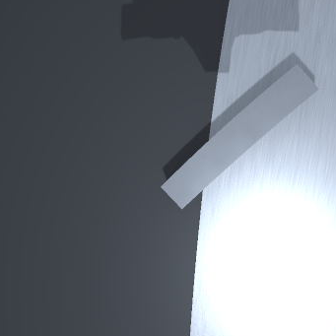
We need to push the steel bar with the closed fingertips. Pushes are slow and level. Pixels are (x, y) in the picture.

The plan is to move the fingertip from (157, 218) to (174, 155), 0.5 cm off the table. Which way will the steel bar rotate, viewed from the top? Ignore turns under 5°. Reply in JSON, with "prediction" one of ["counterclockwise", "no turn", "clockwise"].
{"prediction": "clockwise"}
